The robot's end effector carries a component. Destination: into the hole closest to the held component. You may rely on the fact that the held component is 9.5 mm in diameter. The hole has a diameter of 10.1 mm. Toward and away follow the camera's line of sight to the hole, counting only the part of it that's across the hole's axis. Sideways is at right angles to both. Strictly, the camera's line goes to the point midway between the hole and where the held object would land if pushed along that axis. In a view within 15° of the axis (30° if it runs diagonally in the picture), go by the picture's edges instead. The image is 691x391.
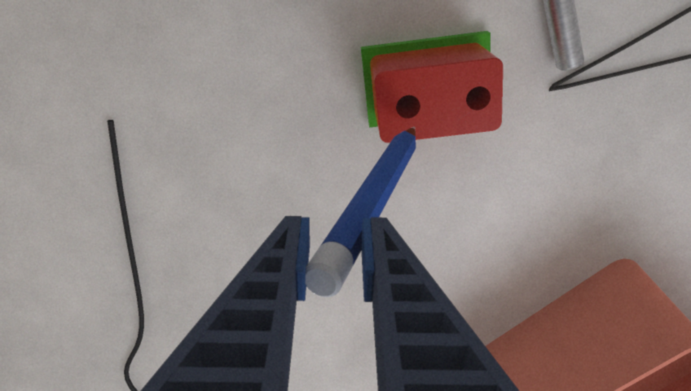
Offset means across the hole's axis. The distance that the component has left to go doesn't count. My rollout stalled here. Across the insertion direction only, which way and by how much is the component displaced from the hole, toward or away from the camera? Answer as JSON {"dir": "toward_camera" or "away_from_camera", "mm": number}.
{"dir": "away_from_camera", "mm": 7.9}

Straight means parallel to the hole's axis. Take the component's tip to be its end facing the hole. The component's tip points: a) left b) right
b

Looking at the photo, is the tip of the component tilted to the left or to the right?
To the right.
